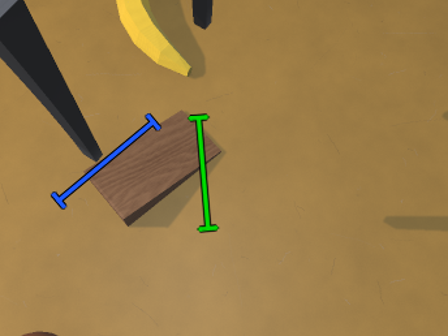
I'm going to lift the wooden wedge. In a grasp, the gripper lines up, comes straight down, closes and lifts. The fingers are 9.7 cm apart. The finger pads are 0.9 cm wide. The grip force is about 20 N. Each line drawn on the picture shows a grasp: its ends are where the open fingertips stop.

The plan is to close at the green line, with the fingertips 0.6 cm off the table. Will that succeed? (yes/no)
no
